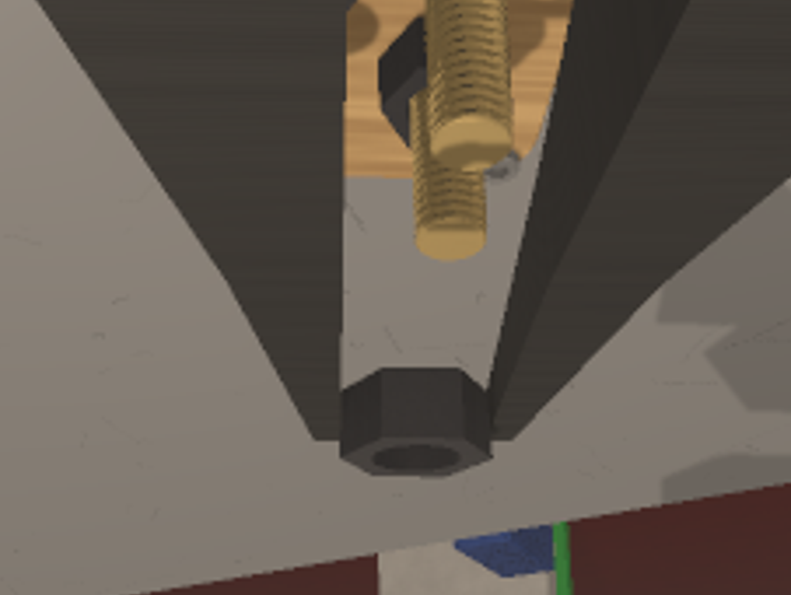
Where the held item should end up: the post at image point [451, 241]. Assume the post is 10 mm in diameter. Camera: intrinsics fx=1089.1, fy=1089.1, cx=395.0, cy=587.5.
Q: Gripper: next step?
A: Tilt the held item's rear end 5 degrees toward the viewer, pivoting on its leading end. Move the held item 5 mm to the right and 7 mm away from the viewer. Then slide it straight on.
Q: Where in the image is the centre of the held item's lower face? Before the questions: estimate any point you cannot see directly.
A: [415, 391]
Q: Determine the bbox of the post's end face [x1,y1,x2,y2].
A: [415, 220, 487, 261]
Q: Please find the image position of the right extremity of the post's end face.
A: [487, 240]
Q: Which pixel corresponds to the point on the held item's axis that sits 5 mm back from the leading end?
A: [415, 430]
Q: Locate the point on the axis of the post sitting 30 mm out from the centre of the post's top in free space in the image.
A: [459, 452]
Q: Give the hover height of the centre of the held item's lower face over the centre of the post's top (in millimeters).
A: 25 mm
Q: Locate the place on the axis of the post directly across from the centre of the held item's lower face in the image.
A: [457, 412]
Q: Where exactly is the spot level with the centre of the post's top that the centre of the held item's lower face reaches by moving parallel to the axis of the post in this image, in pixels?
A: [410, 213]
